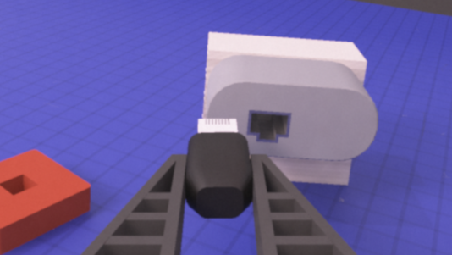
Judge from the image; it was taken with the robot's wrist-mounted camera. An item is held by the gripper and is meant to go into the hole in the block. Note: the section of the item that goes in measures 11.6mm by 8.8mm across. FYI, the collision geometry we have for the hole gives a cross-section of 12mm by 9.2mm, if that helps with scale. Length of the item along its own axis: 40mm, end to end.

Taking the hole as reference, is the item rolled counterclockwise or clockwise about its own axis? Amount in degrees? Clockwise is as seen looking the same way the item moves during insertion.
counterclockwise, 4°
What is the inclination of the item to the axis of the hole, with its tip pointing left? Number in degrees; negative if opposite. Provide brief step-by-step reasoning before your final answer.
Tip at (217, 128)
30 mm back along its center line: (219, 180)
If it were straight, that would be at (216, 180)
The difference has a component of 2.1 px right
At about 3.85 px/mm, that's 2.1 / 3.85 = 0.5 mm
Its rear end leans asin(0.5 / 30) = 1° that way, so its tip points left
Final answer: 1
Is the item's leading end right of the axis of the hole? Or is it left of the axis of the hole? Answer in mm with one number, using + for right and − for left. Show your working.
Tip at (217, 128), hole at (268, 123)
Gap along the axis ≈ 9.2 mm
Pushed straight in, it lands at (217, 115)
Its miss has a component of 50.6 px left
Scale that way ≈ 3.06 px/mm
Offset = 50.6 / 3.06 = 16.5 mm
Final answer: -16.5
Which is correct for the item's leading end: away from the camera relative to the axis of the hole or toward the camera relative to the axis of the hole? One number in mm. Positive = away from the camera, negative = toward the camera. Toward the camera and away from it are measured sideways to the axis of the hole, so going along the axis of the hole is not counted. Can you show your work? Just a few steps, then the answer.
Tip at (217, 128), hole at (268, 123)
Gap along the axis ≈ 9.2 mm
Pushed straight in, it lands at (217, 115)
Its miss has a component of 12.8 px toward the camera
Scale that way ≈ 2.8 px/mm
Offset = 12.8 / 2.8 = 4.6 mm
Final answer: -4.6
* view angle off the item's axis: 26°
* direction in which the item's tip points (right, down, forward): [-0.02, -0.27, 0.96]
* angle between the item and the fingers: 1°
